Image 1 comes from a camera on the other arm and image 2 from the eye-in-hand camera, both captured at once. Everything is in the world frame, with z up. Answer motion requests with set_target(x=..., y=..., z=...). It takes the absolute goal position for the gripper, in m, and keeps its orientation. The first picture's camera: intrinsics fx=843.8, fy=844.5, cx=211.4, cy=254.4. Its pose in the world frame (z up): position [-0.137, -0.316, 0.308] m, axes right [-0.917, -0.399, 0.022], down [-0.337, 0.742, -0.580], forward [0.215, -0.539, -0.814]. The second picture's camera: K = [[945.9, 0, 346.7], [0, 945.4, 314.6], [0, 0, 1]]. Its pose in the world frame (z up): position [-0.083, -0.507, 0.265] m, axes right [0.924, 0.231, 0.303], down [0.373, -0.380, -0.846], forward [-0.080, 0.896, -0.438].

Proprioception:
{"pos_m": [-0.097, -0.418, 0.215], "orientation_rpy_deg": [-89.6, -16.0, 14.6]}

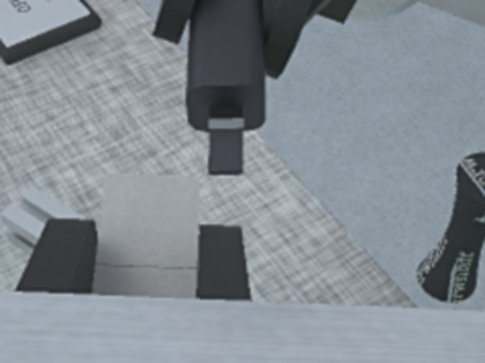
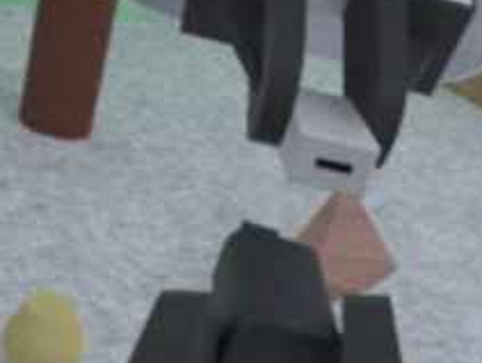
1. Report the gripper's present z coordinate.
0.215 m
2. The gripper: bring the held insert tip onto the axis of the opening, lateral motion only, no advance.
set_target(x=-0.088, y=-0.414, z=0.223)
